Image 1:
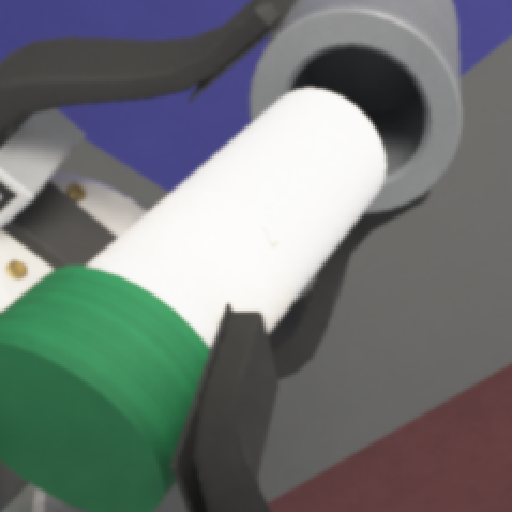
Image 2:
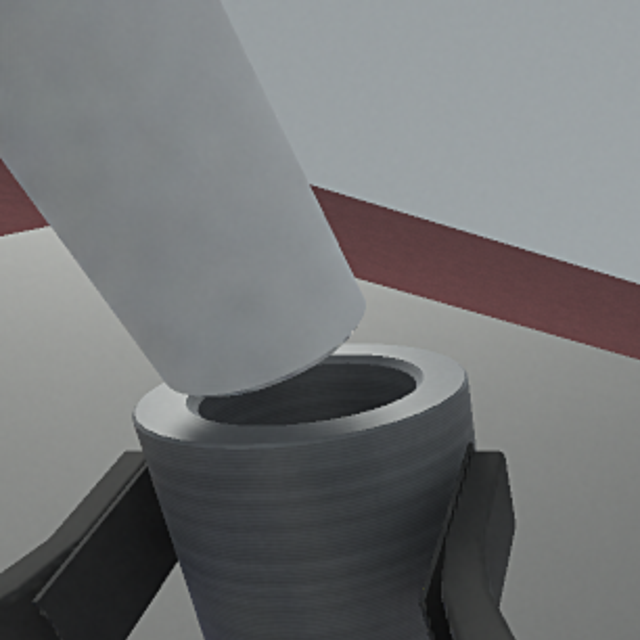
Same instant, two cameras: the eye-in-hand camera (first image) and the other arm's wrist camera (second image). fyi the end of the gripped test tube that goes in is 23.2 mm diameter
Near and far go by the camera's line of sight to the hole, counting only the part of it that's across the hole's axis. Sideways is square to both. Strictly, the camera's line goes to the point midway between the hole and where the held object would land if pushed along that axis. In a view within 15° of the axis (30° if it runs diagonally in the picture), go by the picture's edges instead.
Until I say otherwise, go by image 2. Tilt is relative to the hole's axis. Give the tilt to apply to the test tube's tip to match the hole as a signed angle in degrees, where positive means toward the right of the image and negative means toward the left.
-16°
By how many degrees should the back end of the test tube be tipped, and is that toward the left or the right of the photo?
16°, toward the right.
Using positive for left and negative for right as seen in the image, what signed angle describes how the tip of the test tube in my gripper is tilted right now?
-16°
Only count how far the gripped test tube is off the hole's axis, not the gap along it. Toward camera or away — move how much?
4.5 mm away from the camera.
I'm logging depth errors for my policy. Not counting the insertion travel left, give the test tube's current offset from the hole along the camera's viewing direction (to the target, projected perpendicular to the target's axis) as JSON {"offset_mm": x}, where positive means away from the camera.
{"offset_mm": -4.5}
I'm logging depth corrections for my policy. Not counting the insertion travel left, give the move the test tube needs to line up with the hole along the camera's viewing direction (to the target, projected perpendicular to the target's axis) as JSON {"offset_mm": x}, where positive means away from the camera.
{"offset_mm": 4.5}
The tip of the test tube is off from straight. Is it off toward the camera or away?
away
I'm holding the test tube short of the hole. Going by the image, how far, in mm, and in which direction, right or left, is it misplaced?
3.2 mm, left
